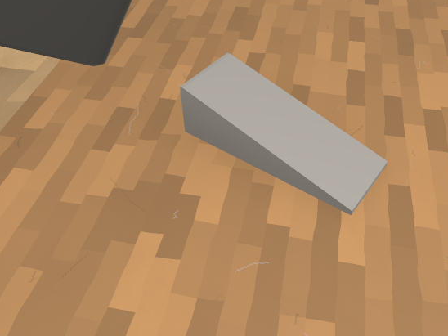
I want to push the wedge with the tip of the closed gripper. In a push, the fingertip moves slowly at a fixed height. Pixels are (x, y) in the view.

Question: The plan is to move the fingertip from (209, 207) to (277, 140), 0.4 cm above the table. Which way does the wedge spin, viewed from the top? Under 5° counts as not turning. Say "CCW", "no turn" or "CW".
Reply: CCW
